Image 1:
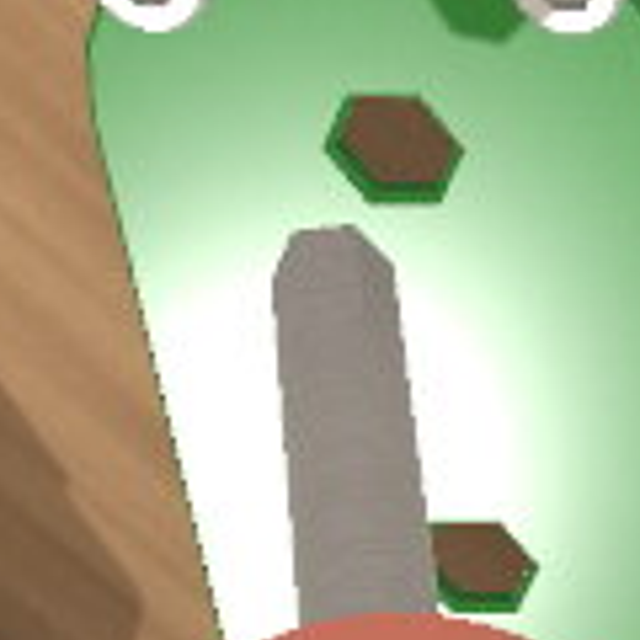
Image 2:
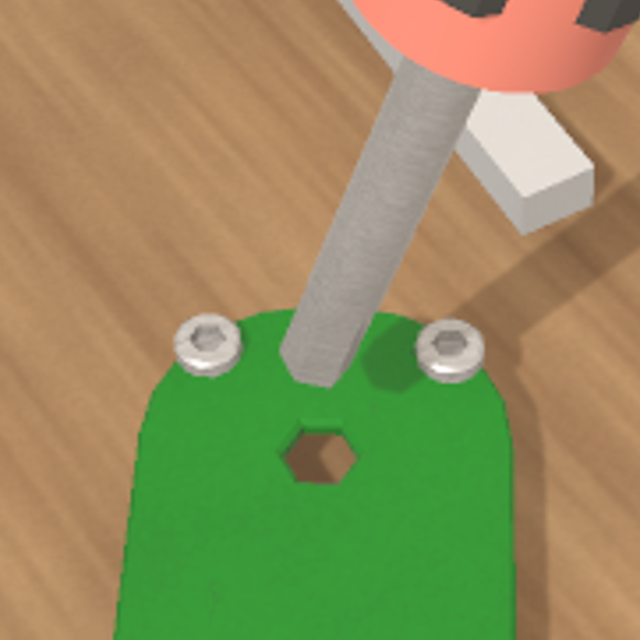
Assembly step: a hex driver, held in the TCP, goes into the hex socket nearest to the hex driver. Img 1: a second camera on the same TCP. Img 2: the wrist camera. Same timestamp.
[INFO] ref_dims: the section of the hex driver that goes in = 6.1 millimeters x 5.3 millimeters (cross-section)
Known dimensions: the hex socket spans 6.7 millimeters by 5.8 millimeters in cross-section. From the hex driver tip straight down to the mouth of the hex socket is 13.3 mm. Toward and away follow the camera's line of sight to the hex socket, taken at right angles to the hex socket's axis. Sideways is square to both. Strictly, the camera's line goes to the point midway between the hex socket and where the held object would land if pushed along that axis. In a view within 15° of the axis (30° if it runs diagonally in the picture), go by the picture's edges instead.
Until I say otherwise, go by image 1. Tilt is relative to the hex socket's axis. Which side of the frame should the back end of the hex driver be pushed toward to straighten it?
Left

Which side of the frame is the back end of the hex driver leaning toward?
Right

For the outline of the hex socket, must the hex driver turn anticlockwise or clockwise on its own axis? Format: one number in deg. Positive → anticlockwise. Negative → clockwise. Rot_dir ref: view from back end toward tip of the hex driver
0

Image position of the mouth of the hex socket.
(393, 149)

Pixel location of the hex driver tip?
(332, 269)

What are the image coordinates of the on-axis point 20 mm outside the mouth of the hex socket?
(297, 332)

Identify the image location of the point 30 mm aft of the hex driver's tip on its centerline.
(366, 589)

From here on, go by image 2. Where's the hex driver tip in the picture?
(313, 360)

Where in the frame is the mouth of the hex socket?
(320, 451)

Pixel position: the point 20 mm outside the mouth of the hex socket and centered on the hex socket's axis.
(310, 309)

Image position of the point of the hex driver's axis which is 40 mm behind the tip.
(453, 47)

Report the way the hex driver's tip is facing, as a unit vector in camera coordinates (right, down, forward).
[-0.21, 0.68, 0.70]

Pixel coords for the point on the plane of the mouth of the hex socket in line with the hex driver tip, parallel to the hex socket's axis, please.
(320, 452)

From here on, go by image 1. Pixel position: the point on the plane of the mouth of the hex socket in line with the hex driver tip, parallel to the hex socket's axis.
(394, 151)

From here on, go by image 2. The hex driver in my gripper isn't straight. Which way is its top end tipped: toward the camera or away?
Toward the camera.
